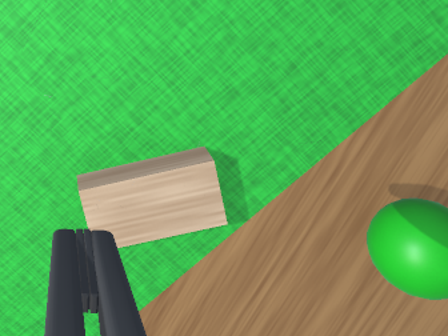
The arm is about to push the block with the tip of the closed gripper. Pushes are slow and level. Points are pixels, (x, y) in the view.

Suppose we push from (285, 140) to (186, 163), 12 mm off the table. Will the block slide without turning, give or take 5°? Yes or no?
No
